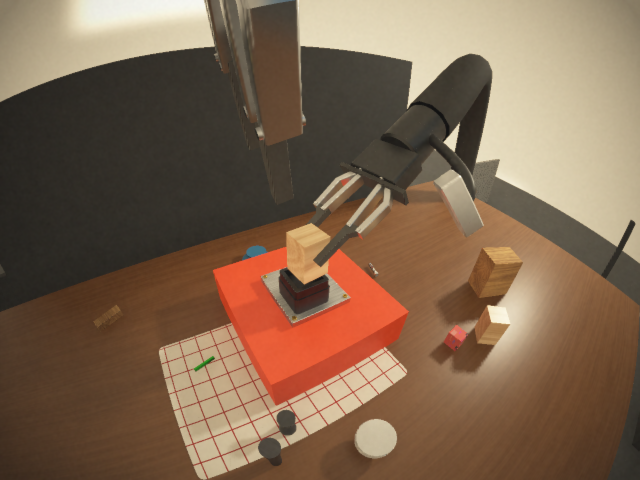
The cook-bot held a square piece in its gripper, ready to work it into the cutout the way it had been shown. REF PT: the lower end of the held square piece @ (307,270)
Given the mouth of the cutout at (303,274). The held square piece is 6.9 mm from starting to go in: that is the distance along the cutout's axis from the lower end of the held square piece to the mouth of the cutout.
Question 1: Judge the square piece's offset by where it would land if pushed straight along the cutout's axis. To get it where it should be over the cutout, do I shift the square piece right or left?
left
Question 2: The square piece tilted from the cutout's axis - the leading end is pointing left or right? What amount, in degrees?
0°
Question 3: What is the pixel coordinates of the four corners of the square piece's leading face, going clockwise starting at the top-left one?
(287,268), (310,258), (327,272), (304,284)
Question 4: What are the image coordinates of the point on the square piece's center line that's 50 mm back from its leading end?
(308,236)
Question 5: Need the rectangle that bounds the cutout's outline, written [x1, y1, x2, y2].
[284, 262, 324, 288]
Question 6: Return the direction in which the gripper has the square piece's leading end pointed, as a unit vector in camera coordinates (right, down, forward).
[-0.04, 0.83, 0.56]
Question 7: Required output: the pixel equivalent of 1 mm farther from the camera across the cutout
0.5
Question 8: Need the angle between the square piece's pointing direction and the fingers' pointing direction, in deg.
56°
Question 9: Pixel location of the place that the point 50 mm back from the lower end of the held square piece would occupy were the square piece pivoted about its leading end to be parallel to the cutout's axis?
(308,236)
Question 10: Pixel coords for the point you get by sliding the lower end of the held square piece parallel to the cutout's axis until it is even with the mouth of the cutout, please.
(307,274)
